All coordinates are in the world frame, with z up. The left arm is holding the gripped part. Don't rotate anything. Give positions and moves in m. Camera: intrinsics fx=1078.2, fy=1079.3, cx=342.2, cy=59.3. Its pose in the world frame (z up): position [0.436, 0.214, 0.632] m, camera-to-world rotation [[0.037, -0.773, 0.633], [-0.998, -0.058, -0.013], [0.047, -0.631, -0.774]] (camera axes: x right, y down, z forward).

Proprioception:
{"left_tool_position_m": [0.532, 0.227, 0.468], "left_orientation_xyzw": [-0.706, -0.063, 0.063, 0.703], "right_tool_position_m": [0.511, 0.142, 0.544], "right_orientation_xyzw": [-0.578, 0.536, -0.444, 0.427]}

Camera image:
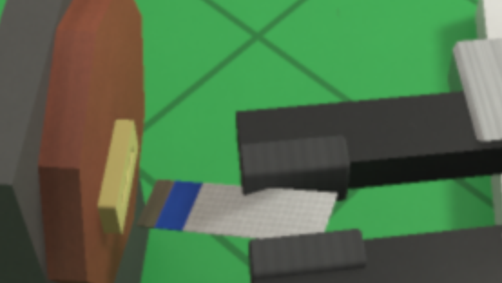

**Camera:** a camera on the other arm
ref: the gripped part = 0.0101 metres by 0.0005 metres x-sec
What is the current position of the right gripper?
[0.511, 0.142, 0.544]
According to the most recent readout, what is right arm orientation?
[-0.578, 0.536, -0.444, 0.427]
